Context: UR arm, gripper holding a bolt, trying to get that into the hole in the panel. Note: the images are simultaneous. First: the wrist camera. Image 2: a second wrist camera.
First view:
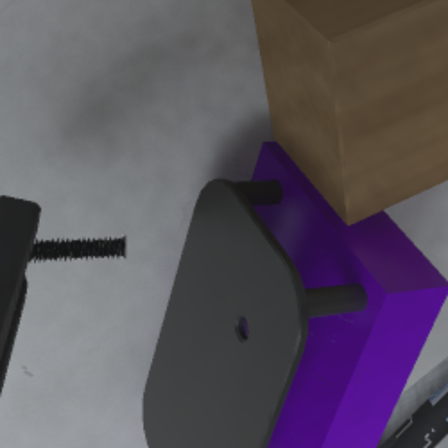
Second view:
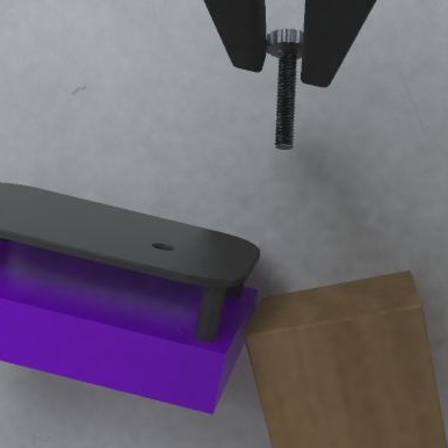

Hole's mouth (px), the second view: (163, 246)
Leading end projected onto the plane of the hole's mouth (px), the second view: (257, 269)
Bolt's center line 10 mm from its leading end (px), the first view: (63, 249)
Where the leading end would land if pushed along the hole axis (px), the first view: (272, 235)
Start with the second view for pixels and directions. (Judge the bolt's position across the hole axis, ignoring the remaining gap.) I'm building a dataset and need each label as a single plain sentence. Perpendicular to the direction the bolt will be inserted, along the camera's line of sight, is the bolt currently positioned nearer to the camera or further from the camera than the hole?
It is positioned nearer to the camera.
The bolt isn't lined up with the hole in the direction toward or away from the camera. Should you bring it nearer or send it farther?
Farther
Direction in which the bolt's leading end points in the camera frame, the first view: [0.99, -0.03, 0.10]
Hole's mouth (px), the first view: (241, 328)
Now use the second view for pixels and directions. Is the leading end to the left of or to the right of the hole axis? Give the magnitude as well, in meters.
0.0213 m right
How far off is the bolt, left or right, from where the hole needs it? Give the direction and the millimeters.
21.3 mm right
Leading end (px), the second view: (283, 147)
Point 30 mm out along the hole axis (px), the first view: (87, 348)
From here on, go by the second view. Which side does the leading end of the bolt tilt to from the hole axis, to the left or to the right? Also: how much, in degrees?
8 degrees right
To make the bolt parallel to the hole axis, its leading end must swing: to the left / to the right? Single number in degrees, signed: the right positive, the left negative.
-8
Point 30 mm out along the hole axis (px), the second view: (186, 111)
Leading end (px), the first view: (126, 247)
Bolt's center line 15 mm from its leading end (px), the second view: (287, 77)
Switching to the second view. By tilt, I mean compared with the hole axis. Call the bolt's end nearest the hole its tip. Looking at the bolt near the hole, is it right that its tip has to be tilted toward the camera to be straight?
No
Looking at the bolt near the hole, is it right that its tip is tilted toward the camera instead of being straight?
Yes
